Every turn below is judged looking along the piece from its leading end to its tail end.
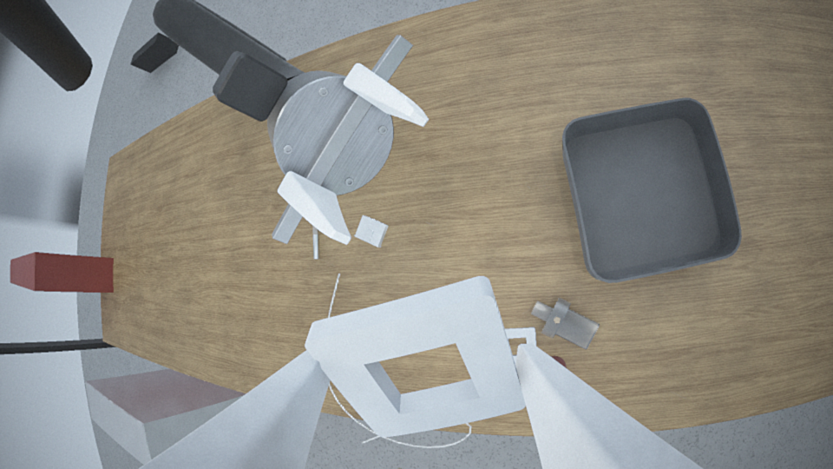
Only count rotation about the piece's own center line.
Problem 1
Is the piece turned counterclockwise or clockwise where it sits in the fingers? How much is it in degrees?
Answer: 19.9° clockwise
